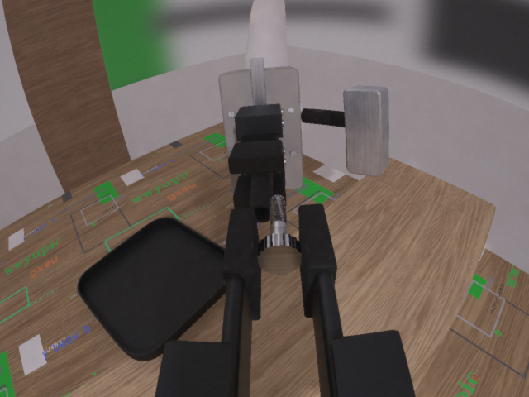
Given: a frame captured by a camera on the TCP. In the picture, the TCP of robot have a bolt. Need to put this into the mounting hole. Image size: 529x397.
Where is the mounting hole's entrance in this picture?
[261, 214]
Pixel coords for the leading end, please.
[277, 200]
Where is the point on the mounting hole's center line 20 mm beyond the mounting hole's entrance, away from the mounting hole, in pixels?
[260, 249]
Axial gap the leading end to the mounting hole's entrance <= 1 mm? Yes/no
yes
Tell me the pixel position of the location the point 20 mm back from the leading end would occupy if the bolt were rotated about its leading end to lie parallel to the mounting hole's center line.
[279, 236]
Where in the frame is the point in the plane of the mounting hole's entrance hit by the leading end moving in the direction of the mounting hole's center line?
[277, 199]
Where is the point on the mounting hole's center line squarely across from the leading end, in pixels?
[261, 214]
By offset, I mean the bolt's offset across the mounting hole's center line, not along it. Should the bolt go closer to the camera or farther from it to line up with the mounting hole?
Farther
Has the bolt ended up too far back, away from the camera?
No
